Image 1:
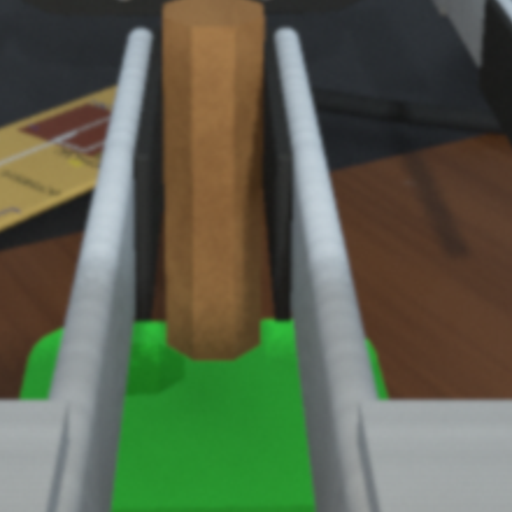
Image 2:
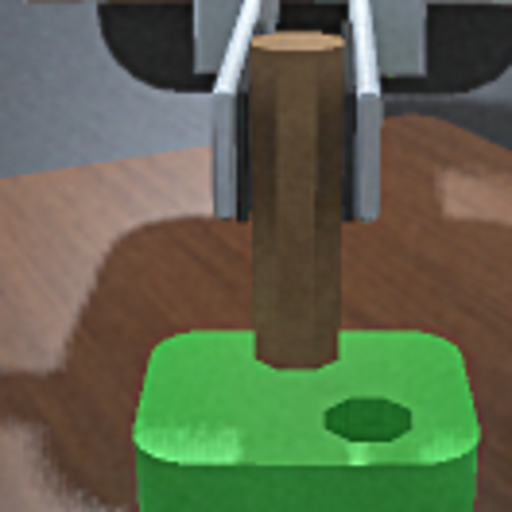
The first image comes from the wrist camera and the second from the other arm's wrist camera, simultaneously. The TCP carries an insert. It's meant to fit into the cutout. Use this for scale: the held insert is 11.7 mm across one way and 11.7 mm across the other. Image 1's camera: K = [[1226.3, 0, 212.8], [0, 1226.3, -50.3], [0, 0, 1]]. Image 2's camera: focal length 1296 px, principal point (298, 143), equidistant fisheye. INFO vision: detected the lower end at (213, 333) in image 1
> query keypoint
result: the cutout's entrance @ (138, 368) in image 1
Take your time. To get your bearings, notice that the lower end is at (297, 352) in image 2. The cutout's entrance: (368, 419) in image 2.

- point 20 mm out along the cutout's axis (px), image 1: (136, 228)
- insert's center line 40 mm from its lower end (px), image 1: (213, 36)
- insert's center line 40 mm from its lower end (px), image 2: (297, 66)
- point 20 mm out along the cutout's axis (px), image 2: (372, 286)
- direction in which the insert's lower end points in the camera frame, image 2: [0.00, 0.96, 0.27]
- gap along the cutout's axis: 7.9 mm
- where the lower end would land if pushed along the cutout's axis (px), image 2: (297, 401)
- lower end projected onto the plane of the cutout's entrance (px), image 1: (213, 389)
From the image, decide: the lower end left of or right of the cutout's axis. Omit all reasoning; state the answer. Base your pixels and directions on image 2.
left
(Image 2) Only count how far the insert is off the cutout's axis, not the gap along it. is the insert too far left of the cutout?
yes
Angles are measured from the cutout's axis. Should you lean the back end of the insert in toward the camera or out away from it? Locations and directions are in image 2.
toward
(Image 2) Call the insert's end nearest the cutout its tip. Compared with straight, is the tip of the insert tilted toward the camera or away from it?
The tip is tilted 2.1° toward the camera.
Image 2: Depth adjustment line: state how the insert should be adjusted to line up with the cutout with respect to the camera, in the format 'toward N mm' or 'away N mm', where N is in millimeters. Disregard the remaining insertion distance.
toward 4.8 mm
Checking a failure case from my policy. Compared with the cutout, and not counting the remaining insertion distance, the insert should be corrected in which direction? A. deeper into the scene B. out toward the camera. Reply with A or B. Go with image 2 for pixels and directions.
B
